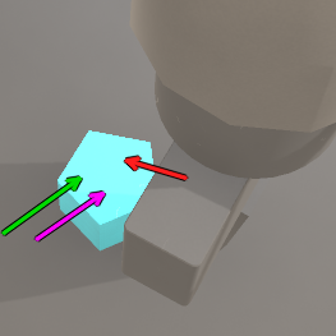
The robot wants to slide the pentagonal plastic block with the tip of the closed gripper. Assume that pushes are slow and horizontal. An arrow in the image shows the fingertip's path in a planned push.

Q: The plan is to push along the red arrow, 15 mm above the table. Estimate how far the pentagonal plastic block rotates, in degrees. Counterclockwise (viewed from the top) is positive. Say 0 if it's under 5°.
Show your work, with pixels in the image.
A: The push goes from (185, 177) to (127, 160).
In the image, it goes mostly left.
The center of mass is at (110, 190).
The push's line passes above the center of mass.
Pushing left, above the center of mass, turns it counterclockwise.
Answer: 35
